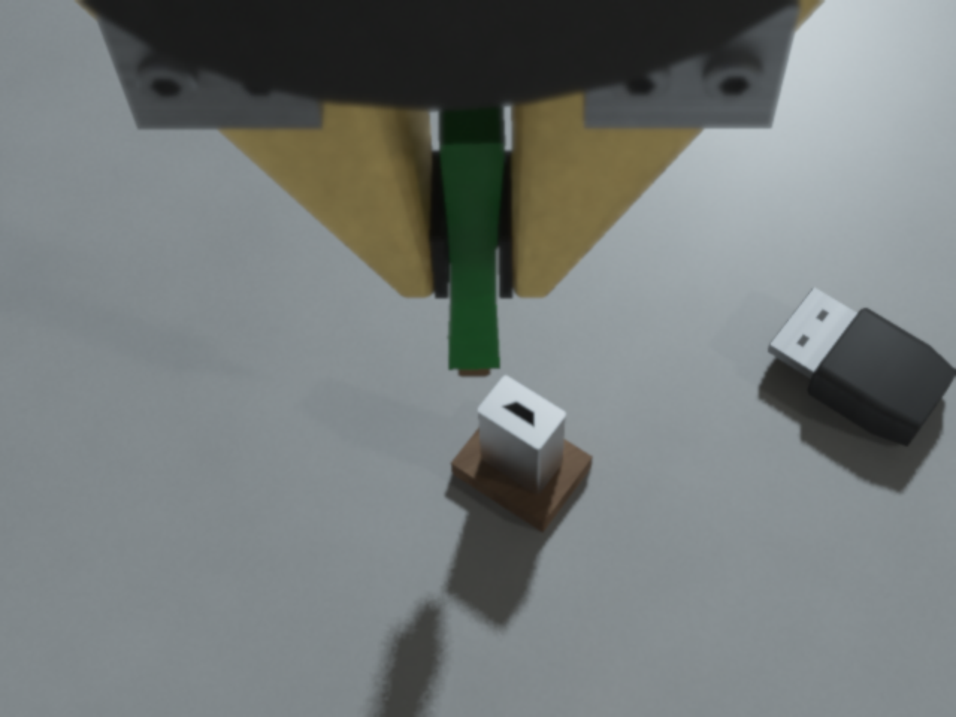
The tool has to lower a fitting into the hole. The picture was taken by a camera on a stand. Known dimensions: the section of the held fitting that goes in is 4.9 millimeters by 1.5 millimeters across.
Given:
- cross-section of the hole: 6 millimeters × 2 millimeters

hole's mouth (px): (521, 411)
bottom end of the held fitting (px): (474, 374)
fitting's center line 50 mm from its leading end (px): (472, 179)
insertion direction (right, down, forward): [0.02, 0.48, 0.88]
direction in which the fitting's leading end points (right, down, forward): [0.00, 0.48, 0.88]
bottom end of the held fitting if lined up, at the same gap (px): (521, 395)
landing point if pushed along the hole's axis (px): (475, 390)

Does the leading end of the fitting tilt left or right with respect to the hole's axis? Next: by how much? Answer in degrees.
left, 1°

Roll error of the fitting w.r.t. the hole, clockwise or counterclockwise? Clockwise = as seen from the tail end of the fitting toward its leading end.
counterclockwise

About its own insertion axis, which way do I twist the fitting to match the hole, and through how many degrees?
Clockwise, through 38 degrees.

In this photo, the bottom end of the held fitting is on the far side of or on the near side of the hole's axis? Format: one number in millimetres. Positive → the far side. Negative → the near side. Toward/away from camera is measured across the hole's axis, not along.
3.9

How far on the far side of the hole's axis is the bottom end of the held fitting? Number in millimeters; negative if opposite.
3.9
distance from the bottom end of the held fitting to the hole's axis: 8.1 mm
